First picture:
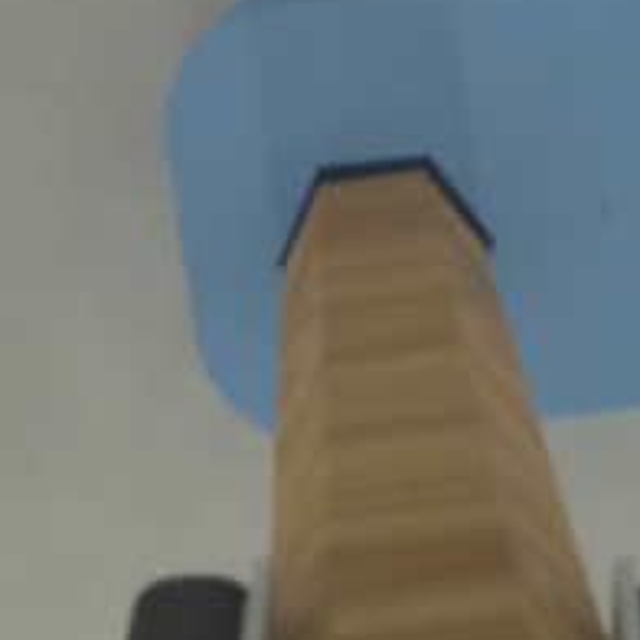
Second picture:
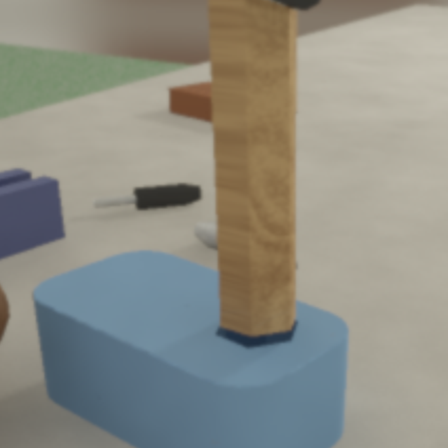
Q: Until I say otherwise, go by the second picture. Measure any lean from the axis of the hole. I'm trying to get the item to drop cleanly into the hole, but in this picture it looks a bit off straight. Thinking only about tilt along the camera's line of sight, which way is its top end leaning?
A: Away from the camera
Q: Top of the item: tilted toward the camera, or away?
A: Away
